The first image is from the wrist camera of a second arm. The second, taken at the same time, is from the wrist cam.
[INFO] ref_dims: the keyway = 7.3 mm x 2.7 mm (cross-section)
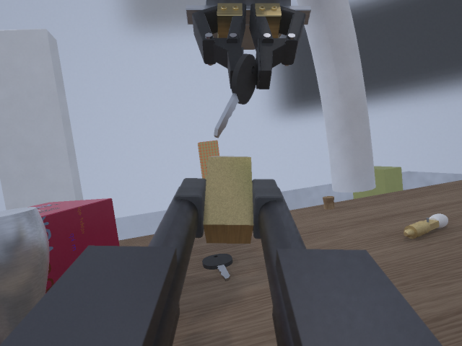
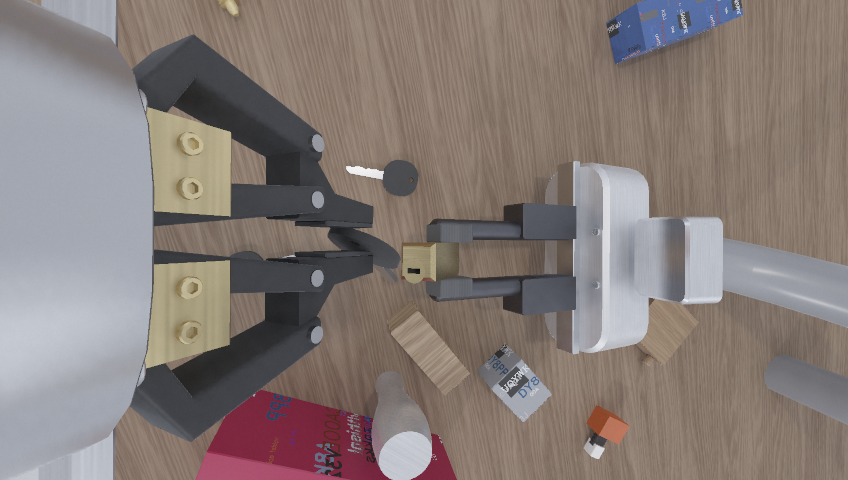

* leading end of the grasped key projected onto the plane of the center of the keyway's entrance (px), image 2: (412, 276)
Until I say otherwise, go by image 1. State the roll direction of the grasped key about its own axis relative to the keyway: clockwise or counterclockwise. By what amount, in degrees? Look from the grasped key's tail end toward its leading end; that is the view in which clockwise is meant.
13° clockwise
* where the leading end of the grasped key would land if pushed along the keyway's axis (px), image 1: (214, 168)
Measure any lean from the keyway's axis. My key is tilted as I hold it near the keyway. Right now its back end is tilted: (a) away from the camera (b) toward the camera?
b
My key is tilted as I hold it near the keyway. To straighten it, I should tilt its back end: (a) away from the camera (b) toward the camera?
a
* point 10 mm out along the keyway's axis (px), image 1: (220, 151)
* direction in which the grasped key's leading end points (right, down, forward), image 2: [0.16, 0.40, 0.90]
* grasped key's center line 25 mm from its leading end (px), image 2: (376, 261)
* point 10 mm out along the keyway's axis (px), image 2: (404, 272)
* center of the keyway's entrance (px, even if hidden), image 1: (219, 167)
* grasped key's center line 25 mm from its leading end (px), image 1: (235, 99)
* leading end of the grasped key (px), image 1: (216, 136)
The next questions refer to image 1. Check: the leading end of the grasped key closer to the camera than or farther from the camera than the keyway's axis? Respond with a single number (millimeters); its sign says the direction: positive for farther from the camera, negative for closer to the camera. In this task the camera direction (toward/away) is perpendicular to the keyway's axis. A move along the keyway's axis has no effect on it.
0.7
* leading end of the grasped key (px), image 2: (391, 280)
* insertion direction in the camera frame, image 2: [0.44, 0.00, 0.90]
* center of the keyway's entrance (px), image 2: (413, 271)
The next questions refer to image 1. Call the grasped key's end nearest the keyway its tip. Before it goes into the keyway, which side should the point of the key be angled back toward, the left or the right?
It should be angled back toward the right.
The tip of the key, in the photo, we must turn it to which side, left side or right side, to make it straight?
right
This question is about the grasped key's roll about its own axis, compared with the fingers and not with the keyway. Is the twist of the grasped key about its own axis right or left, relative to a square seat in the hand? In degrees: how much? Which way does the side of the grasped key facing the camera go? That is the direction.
17° left
